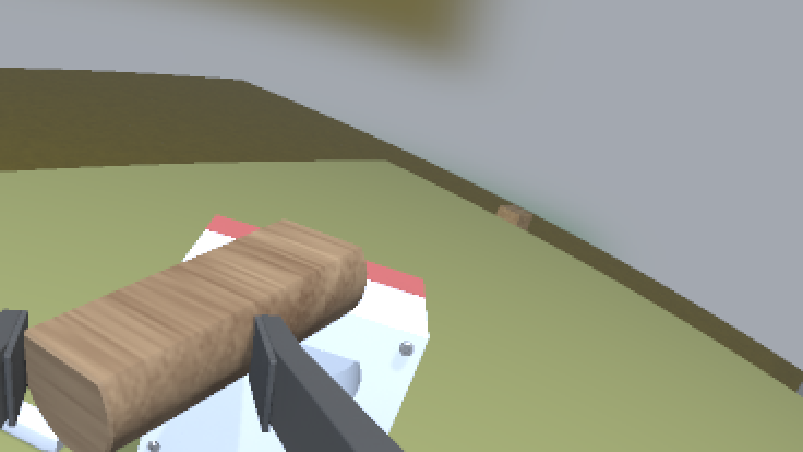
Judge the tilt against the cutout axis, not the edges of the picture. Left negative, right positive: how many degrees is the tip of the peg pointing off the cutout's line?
31°

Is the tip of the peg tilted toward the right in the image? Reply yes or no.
yes

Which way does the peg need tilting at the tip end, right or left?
Left

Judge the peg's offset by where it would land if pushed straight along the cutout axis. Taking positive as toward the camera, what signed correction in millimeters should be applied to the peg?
-44.3 mm

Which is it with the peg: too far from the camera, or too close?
Too close to the camera, 44.3 mm.

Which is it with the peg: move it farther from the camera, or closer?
Move it farther from the camera, 44.3 mm.

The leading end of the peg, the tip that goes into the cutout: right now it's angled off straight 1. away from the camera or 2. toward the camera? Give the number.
2

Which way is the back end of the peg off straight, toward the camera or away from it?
Away from the camera, by 9°.

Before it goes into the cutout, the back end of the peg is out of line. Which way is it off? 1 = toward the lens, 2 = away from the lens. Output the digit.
2

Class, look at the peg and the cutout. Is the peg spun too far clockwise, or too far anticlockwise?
anticlockwise

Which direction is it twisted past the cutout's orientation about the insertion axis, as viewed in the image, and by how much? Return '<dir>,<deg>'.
counterclockwise,11
